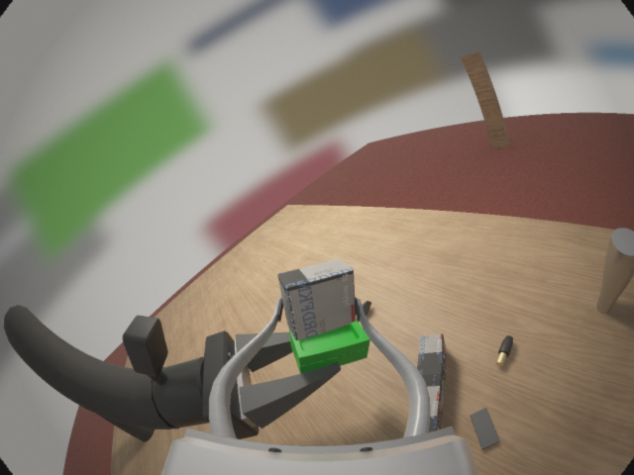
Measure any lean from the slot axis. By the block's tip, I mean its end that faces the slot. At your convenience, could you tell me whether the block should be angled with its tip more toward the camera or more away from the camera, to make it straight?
Away
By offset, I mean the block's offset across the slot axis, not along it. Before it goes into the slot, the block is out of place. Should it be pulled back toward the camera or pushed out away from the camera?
Pushed out
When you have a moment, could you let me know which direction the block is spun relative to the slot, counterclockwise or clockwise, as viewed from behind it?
Counterclockwise
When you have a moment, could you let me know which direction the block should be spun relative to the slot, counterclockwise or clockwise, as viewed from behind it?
Clockwise
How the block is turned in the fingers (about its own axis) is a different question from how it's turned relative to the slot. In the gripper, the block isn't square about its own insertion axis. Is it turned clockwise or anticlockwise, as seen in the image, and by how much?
anticlockwise, 21°
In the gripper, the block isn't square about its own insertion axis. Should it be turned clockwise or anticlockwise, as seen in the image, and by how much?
clockwise, 21°
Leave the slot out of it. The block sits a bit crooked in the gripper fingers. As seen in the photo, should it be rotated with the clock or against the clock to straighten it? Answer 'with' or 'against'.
with
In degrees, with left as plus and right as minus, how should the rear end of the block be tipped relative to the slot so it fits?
-6°
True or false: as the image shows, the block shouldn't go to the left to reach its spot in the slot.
True
